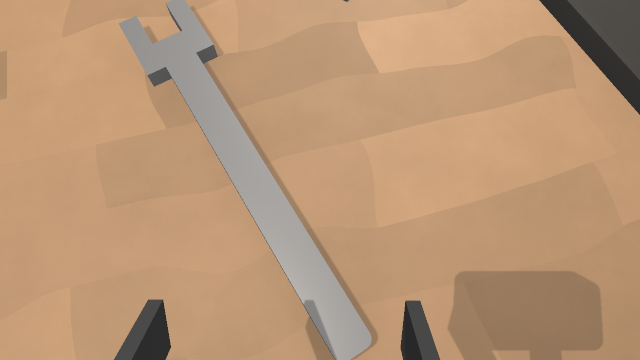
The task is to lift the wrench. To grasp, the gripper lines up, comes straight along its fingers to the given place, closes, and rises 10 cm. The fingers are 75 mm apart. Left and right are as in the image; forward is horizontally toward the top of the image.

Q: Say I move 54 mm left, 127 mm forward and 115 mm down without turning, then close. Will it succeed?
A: No.

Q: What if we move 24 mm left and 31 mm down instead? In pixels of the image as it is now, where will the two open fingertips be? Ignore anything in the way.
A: (132, 326) and (325, 327)

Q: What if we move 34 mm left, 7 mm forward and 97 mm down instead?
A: (165, 319) and (304, 319)
